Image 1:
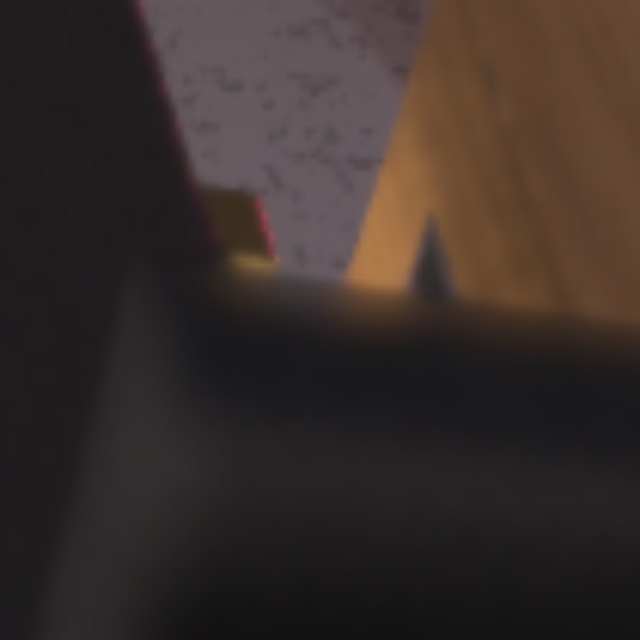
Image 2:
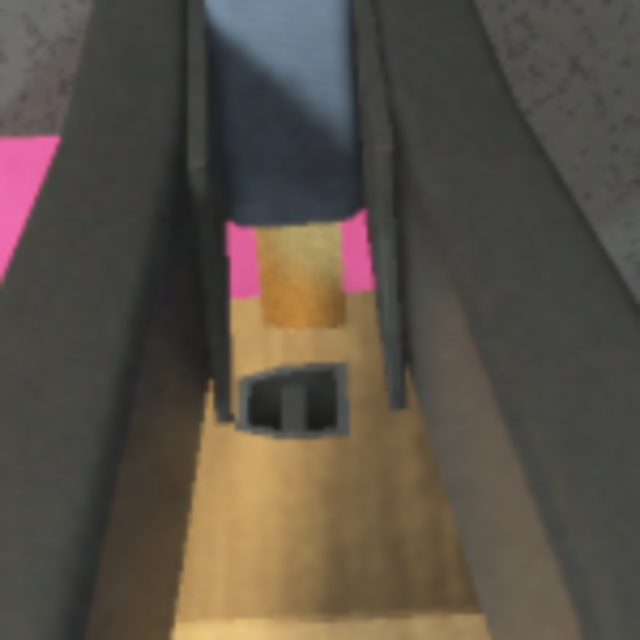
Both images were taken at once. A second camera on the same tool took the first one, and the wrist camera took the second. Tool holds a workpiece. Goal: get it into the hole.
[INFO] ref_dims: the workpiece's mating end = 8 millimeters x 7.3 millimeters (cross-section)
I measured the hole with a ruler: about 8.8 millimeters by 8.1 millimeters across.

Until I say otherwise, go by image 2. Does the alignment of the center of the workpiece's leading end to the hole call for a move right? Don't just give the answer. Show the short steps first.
Tip at (303, 305), hole at (292, 401)
Gap along the axis ≈ 10.5 mm
Pushed straight in, it lands at (310, 399)
Its miss has a component of 18.0 px right
Scale that way ≈ 10.97 px/mm
Offset = 18.0 / 10.97 = 1.6 mm
So: no
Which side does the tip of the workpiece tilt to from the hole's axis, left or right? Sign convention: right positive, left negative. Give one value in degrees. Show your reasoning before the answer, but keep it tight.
Tip at (303, 305)
30 mm back along its center line: (280, 6)
If it were straight, that would be at (280, 6)
The difference has a component of 0.0 px left
At about 12.21 px/mm, that's 0.0 / 12.21 = 0.0 mm
Its rear end leans asin(0.0 / 30) = 0° that way
So: 0
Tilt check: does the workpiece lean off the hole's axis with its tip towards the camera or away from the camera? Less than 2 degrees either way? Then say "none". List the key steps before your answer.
If it were straight, the workpiece would be seen about 54° from end-on
It's seen about 54° from end-on
Its rear end leans 54 - 54 = 0°
So: none
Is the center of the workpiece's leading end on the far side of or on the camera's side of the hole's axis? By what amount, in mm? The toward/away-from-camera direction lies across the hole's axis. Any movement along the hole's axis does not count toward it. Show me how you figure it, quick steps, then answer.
Image 2: tip at (303, 305), hole at (292, 401)
Image 1: tip at (254, 281), hole at (422, 331)
Let g be the gap along the axis, d the offset away from image 2's camera, and s the offset to the right in image 2
s ≈ 1.6 mm
In image 2 it looks 8.4 mm out along the axis: 0.79 g + 0.62 d = 8.4
In image 1 it looks 9.9 mm out along the axis: 0.96 g + 0.25 d - 0.14 s = 9.9
Solving: g = 10.5 mm, d = 0.2 mm
So: far side, 0.2 mm
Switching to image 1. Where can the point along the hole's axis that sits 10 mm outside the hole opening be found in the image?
(257, 308)
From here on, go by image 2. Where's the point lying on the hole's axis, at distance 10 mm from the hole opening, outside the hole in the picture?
(285, 312)
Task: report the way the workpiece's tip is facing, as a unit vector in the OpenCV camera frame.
[0.05, 0.87, 0.50]
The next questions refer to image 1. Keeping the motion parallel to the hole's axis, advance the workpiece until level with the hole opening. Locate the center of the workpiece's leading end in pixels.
(429, 306)
